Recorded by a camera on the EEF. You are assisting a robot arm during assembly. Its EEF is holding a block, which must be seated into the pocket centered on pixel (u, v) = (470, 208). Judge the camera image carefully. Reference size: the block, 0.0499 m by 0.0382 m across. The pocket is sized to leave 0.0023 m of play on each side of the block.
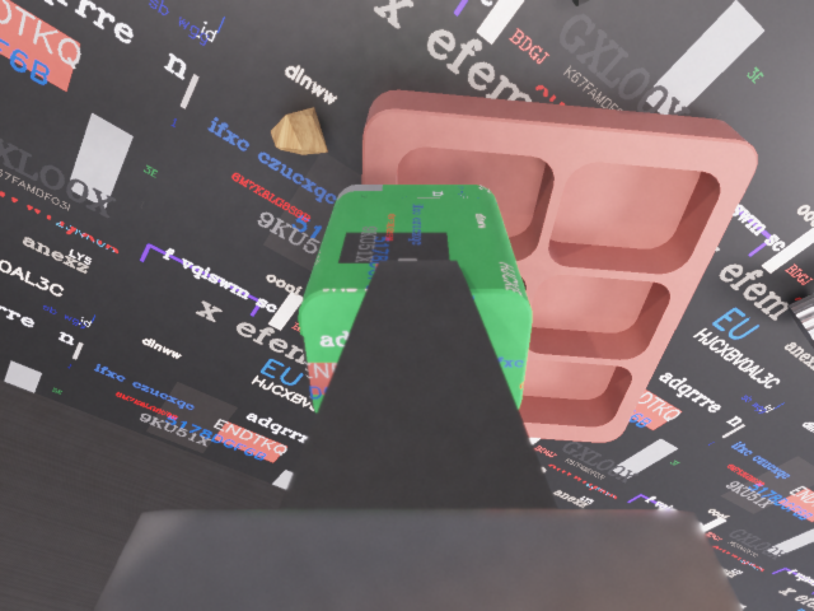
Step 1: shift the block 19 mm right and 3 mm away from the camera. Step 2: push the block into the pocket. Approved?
No. Tilt the block's back end 6.7 degrees away from the camera, pivoting on its leading end. Roll it 4.8 degrees clockwise, as seen from its back end. Then make that move, and slide it straight in.
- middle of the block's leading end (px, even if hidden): x=416, y=241
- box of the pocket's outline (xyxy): [391, 144, 560, 264]
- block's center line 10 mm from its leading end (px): x=416, y=255
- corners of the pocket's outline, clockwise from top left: x=398, y=144, x=560, y=158, x=533, y=264, x=391, y=252
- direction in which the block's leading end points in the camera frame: [0.00, -0.54, 0.84]
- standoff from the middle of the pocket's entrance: 25 mm
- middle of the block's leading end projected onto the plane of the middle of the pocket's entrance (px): x=418, y=203
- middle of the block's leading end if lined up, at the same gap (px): x=474, y=247
